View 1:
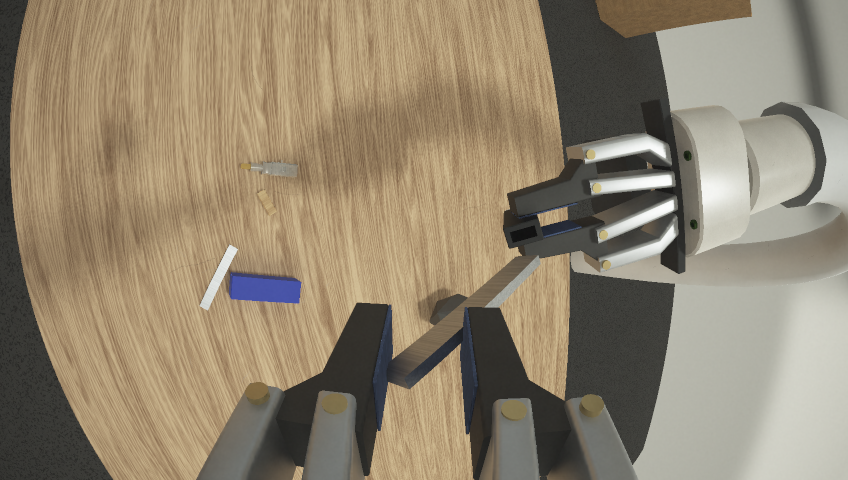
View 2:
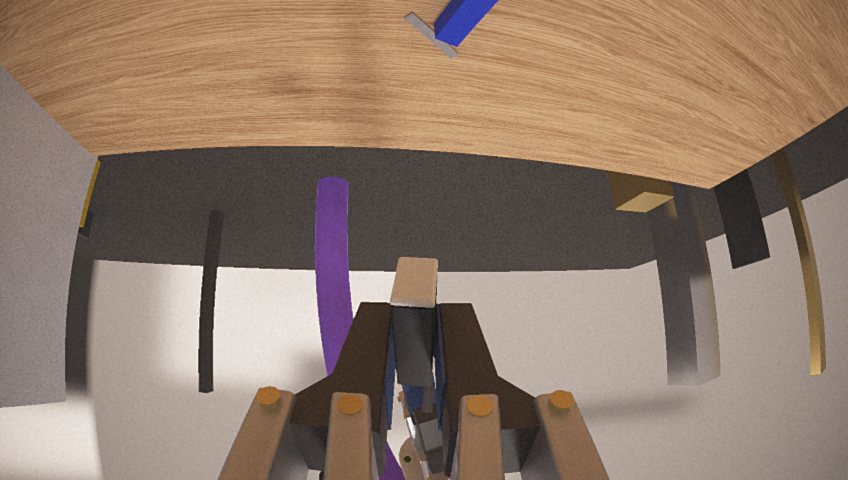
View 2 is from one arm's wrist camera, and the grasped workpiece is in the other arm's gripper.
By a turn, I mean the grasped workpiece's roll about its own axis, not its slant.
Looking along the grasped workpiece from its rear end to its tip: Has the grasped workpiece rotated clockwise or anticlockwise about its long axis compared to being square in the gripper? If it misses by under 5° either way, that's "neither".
Anticlockwise

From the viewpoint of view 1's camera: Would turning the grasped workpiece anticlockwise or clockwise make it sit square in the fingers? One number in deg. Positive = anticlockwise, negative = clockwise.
-27

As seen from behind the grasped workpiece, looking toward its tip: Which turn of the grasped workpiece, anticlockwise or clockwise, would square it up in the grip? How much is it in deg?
27° clockwise

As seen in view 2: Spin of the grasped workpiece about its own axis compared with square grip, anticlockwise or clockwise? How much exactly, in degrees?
27° clockwise
